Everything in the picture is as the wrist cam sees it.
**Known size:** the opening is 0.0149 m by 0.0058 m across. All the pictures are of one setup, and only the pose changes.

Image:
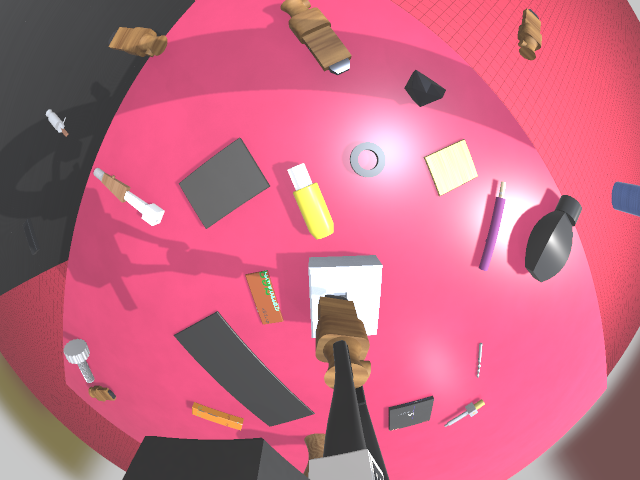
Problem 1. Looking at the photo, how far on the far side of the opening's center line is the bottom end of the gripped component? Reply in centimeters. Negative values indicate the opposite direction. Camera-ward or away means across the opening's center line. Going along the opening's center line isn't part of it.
-0.4
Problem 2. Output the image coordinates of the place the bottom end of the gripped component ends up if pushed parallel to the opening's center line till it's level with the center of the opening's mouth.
x=334, y=292

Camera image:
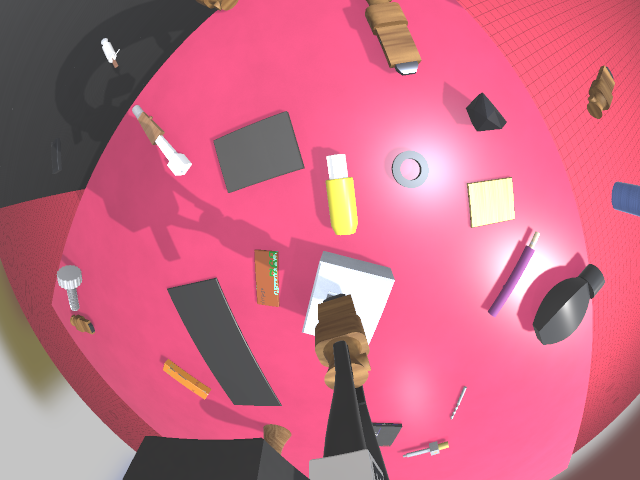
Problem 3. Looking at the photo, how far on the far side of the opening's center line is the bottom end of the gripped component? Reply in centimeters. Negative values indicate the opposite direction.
0.0
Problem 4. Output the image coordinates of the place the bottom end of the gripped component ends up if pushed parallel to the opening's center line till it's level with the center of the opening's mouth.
x=335, y=297

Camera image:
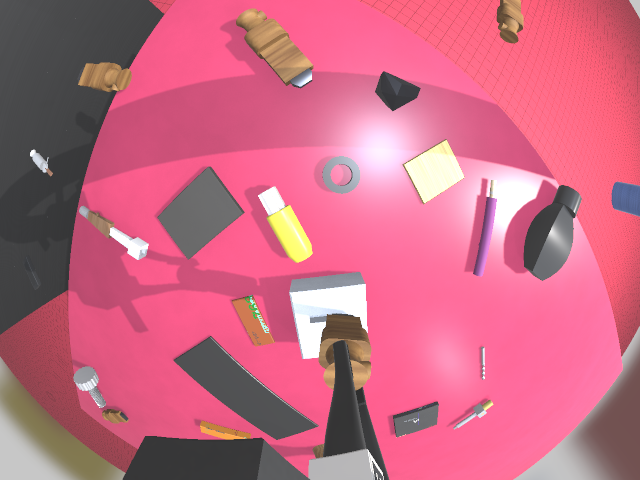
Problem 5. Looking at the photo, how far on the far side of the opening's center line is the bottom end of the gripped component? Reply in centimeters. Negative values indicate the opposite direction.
-0.1
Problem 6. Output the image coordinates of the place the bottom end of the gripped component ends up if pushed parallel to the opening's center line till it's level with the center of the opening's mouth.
x=342, y=315

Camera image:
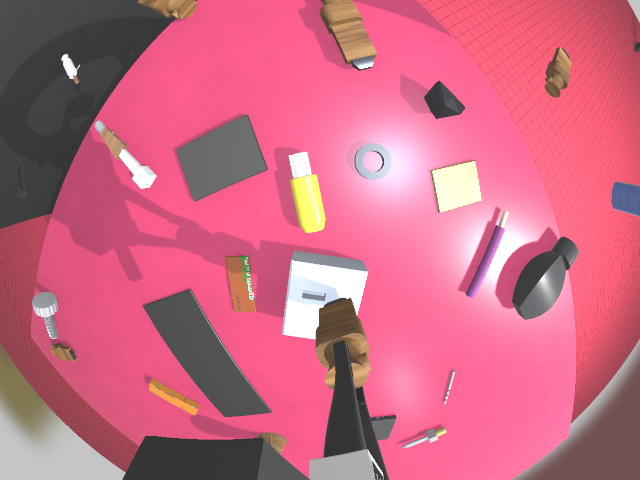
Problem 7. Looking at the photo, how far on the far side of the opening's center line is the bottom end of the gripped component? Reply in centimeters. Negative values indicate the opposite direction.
+0.5
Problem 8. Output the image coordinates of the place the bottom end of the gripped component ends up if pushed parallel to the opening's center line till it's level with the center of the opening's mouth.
x=335, y=301

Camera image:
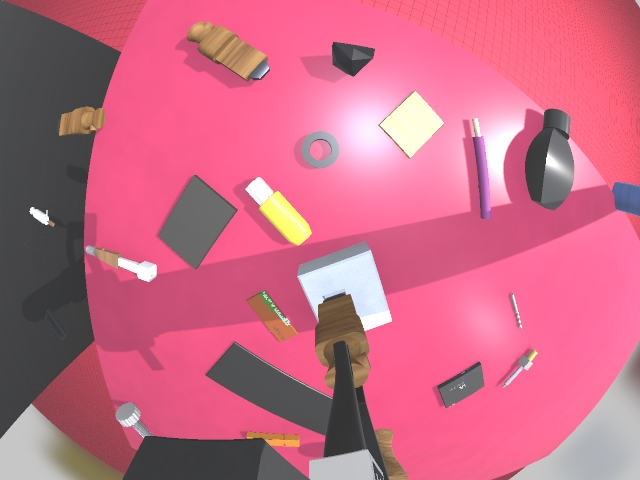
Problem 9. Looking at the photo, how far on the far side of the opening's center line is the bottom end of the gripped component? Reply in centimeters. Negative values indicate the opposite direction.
0.0
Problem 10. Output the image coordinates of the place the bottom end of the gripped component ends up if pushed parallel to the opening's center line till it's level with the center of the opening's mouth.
x=334, y=296

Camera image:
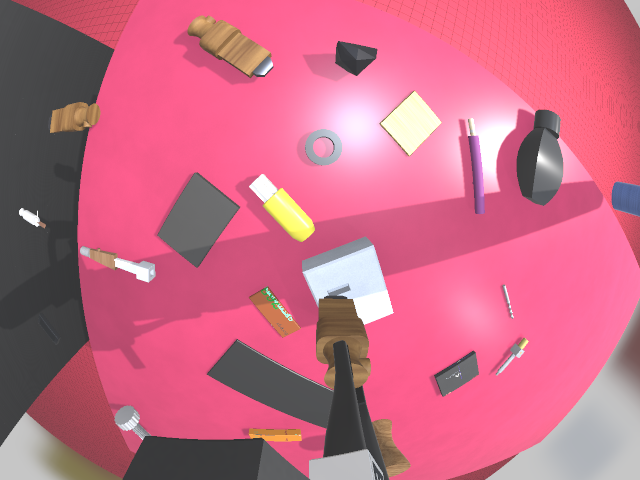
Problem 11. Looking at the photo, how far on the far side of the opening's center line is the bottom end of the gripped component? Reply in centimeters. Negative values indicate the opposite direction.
0.0
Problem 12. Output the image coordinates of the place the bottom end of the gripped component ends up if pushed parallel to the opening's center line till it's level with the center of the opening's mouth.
x=333, y=292

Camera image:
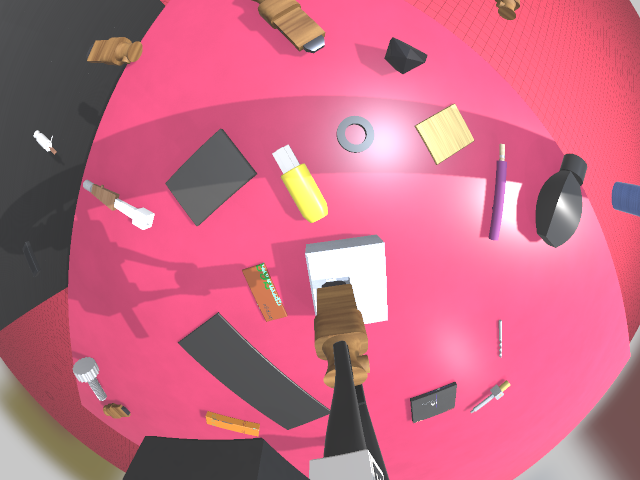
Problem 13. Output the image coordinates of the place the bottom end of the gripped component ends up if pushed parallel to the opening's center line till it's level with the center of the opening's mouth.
x=333, y=282

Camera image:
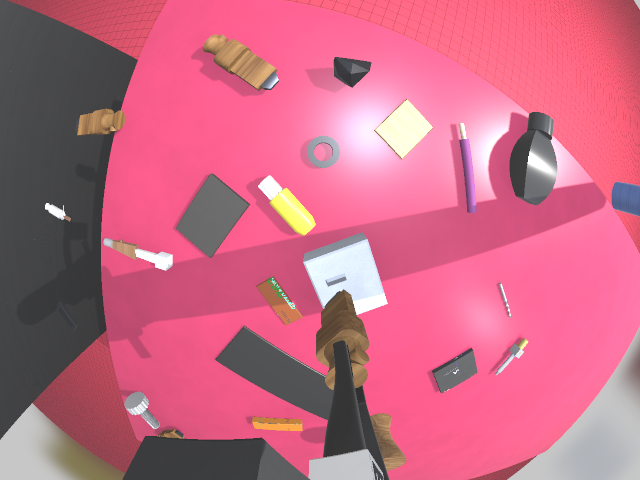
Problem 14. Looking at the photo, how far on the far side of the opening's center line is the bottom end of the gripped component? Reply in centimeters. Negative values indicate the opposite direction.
0.0
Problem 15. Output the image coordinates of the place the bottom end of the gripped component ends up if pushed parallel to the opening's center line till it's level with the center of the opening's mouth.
x=332, y=281
